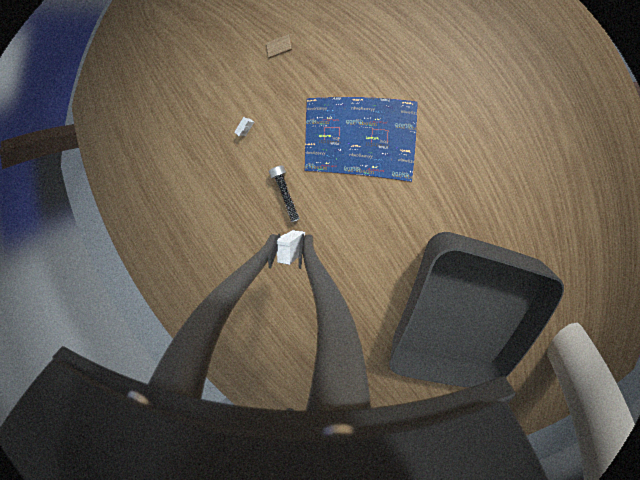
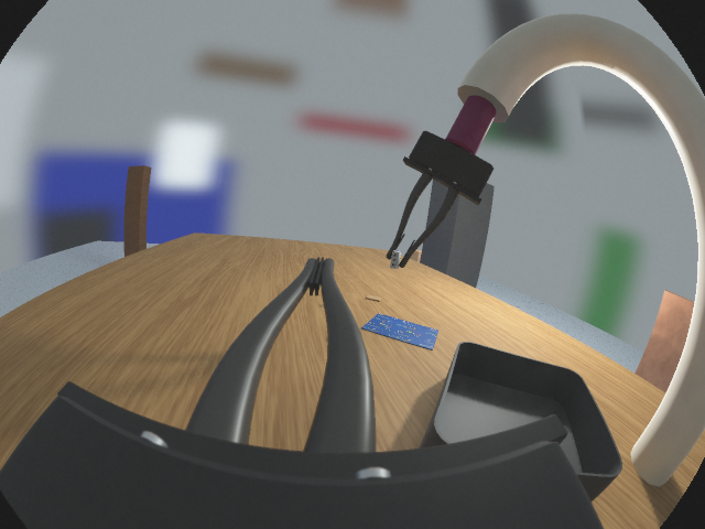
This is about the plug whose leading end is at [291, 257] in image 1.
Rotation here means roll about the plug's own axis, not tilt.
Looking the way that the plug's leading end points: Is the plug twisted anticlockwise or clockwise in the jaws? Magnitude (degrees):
21° clockwise

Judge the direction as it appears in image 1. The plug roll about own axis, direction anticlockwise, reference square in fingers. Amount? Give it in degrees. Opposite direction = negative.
-21

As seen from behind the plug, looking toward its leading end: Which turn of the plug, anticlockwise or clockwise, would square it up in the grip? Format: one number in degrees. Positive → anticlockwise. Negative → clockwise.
21
